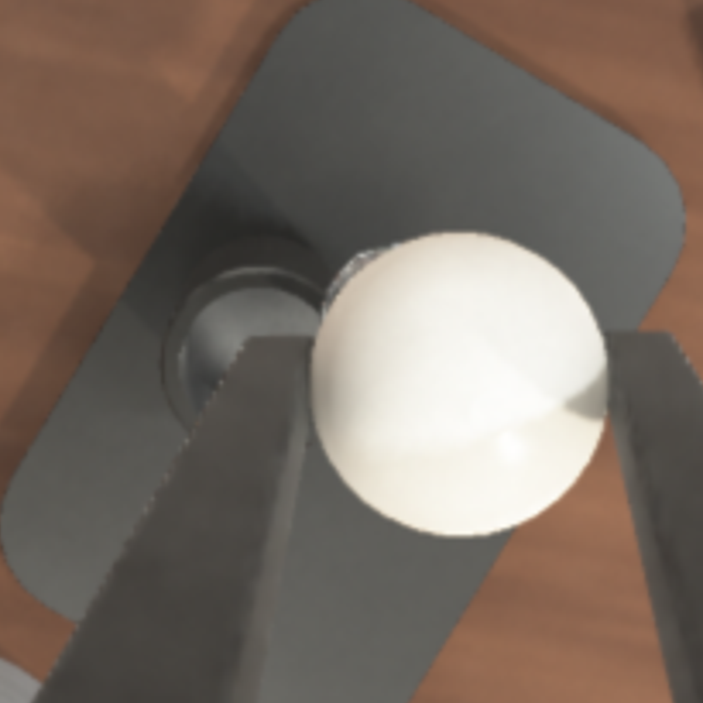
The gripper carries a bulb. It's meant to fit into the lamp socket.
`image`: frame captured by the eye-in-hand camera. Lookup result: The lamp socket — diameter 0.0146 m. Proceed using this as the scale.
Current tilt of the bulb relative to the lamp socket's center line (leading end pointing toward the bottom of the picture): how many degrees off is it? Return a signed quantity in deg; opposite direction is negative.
0.2
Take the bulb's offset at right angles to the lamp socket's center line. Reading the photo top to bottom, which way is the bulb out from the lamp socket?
Toward the top
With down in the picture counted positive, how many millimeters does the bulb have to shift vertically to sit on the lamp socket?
5 mm
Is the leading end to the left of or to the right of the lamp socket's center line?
right
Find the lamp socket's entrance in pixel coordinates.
[258, 365]
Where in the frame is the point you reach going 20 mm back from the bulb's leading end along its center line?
[436, 360]
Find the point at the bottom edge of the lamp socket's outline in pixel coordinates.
[259, 442]
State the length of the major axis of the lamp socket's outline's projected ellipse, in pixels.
157 px
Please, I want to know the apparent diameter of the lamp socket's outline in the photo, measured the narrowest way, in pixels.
154 px
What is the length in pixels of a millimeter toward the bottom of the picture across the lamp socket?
10.7
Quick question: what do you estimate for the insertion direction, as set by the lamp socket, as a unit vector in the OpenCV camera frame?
[-0.06, -0.07, 1.00]
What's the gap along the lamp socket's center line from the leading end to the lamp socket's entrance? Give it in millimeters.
Unclear from nearly end-on: roughly 0 to 11 mm. A look from the side would settle it.
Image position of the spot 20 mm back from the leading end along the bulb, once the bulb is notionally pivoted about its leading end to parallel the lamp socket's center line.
[408, 361]
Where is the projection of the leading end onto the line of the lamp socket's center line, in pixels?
[258, 373]
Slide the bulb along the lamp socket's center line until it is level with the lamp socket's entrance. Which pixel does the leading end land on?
[391, 311]
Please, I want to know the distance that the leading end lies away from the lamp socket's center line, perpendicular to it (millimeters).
13 mm
